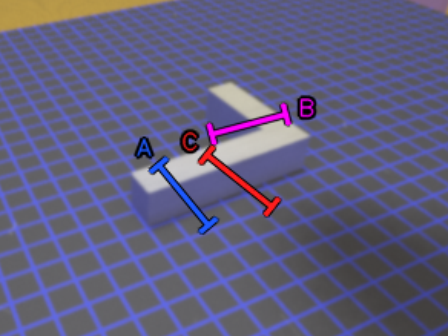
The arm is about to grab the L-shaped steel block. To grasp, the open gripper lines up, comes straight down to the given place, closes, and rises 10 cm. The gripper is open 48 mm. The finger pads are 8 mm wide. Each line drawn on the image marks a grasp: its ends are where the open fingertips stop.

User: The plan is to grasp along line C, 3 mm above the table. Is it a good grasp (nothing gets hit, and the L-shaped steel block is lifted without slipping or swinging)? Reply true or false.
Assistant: true
